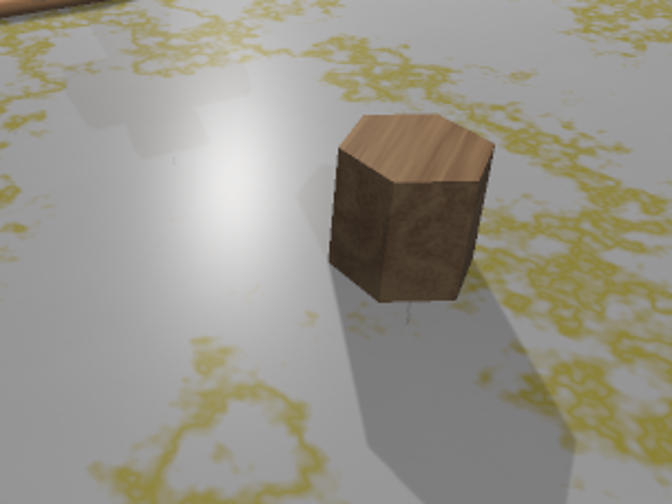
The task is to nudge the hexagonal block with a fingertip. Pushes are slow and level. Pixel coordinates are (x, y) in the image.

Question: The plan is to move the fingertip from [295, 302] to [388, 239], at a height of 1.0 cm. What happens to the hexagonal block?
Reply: It slides along with almost no turn.
